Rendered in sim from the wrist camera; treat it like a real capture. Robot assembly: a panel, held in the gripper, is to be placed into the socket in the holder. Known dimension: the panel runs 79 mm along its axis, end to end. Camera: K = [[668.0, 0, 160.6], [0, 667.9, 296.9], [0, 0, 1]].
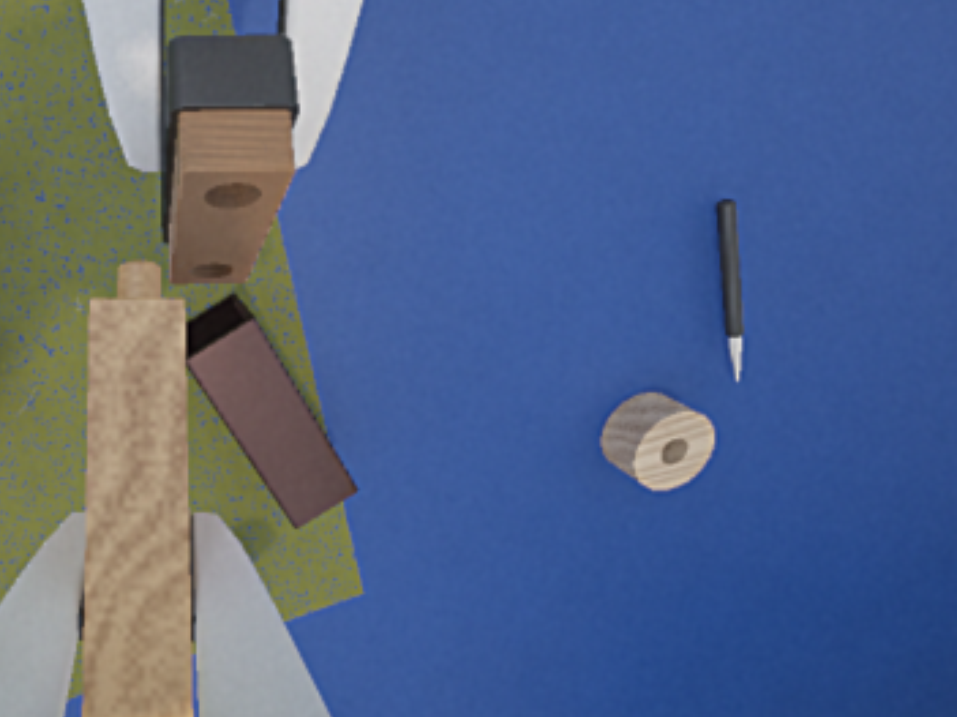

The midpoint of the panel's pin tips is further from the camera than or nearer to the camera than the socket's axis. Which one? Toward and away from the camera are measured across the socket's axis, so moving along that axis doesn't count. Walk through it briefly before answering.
Leading end at [142, 290], socket at [220, 238]
Gap along the axis ≈ 1.6 mm
Pushed straight in, it lands at [142, 283]
Its miss has a component of 41.9 px further from the camera
Scale that way ≈ 1.64 px/mm
Offset = 41.9 / 1.64 = 25.5 mm
So: Further

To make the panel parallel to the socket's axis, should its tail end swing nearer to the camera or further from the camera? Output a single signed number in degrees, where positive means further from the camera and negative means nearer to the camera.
-3

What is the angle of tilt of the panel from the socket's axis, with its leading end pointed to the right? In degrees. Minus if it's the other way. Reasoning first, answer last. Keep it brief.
Leading end at [142, 290]
50 mm back along its center line: [143, 518]
If it were straight, that would be at [147, 519]
The difference has a component of 3.8 px to the left
At about 4.77 px/mm, that's 3.8 / 4.77 = 0.8 mm
Its tail end leans asin(0.8 / 50) = 1° that way, so its leading end points to the right
So: 1

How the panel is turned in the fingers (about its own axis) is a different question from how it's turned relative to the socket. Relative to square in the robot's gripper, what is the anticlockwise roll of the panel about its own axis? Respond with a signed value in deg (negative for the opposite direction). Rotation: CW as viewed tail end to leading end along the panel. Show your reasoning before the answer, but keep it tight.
Across its leading end, its midline runs from [124, 290] to [161, 290]
Square in the fingers, that would run from [124, 290] to [161, 290]
So it's rolled about 0°
So: 0
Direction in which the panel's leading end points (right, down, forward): [-0.01, -0.97, 0.26]
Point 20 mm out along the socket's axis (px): [226, 339]
